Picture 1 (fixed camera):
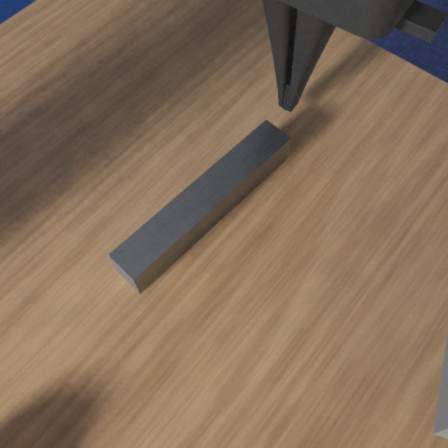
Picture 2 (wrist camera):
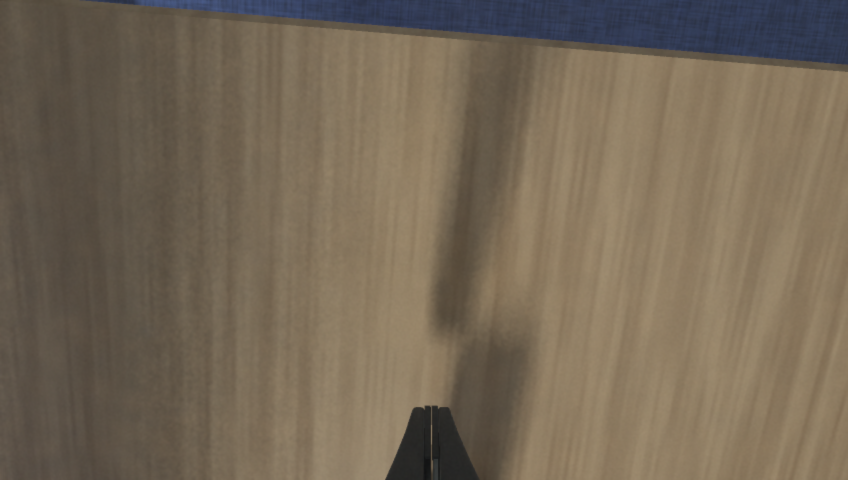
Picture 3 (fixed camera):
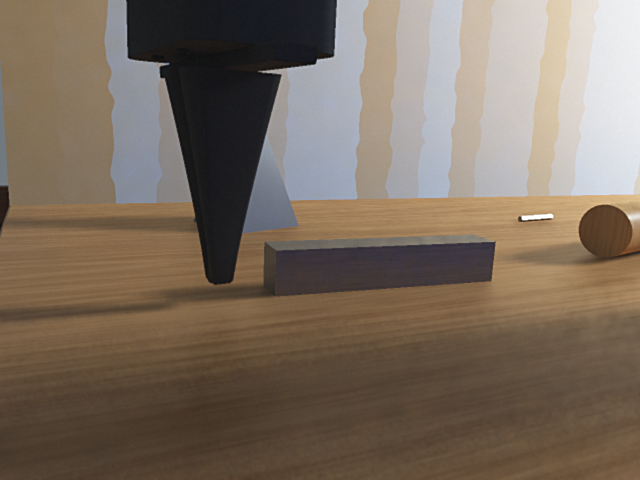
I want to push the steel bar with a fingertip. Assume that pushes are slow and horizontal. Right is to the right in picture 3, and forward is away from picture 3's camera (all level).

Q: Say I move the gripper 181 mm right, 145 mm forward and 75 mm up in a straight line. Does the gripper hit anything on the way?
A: Yes.
